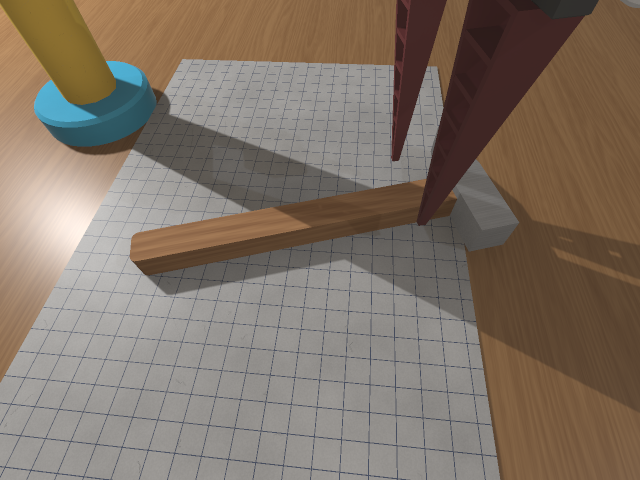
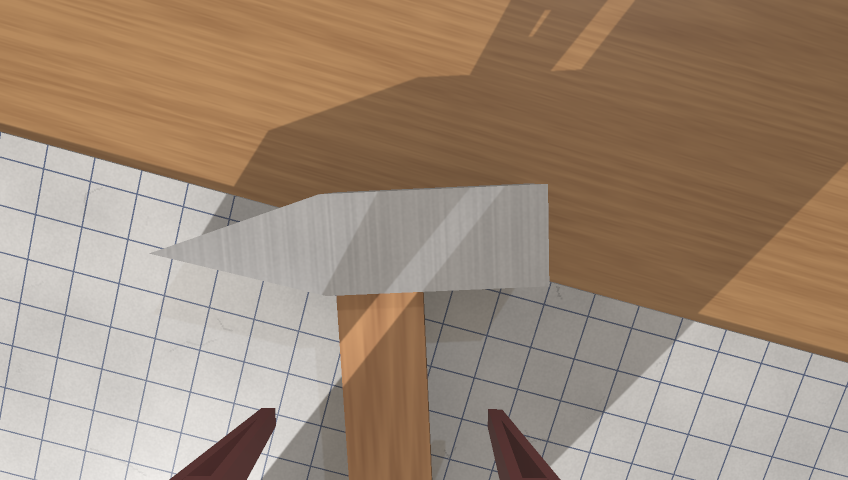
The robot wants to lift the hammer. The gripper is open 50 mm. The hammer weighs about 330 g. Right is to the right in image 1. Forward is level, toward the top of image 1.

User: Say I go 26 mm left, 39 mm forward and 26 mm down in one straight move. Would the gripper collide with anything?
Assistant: Yes
